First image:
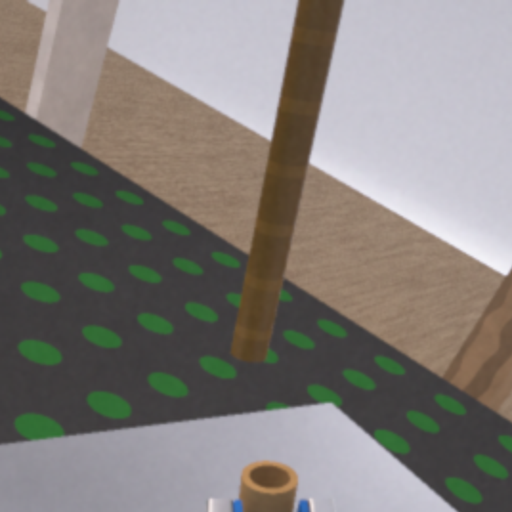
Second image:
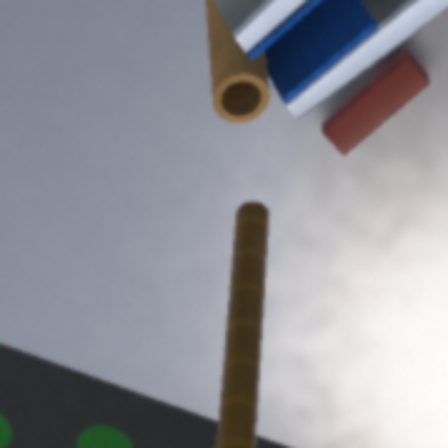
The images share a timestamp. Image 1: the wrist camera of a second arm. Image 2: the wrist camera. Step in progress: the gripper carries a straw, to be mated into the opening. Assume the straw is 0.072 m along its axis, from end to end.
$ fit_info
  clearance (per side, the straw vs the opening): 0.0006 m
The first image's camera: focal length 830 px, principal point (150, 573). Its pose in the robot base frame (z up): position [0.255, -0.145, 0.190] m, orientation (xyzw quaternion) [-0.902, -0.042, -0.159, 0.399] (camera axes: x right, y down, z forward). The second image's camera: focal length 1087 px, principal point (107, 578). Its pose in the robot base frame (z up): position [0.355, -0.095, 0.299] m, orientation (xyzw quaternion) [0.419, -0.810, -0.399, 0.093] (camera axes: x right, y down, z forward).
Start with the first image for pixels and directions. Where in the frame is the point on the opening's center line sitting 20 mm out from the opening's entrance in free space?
(284, 362)
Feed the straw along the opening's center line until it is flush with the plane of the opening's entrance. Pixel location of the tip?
(237, 467)
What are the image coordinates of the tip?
(248, 354)
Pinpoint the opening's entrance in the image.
(269, 476)
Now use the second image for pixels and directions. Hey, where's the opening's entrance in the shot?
(241, 99)
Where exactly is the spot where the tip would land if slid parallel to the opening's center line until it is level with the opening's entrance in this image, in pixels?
(244, 127)
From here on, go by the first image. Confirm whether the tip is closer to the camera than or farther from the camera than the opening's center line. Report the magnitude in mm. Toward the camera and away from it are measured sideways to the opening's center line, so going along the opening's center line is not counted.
Farther, 2 mm
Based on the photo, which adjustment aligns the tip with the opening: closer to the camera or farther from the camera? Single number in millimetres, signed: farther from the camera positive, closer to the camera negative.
-2
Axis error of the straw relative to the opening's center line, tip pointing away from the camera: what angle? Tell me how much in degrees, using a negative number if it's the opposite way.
-5
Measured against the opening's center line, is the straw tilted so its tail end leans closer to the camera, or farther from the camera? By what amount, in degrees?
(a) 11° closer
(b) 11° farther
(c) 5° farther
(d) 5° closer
c
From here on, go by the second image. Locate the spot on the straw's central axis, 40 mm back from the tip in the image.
(238, 413)
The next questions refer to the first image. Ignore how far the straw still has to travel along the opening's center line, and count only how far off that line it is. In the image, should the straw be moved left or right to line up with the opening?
Right
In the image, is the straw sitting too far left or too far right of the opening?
Left
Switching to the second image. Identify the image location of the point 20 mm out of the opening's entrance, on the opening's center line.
(249, 187)
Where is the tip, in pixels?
(252, 214)
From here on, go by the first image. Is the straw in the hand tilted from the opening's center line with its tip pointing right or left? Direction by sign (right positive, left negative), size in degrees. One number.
-6
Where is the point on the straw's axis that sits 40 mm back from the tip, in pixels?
(314, 32)
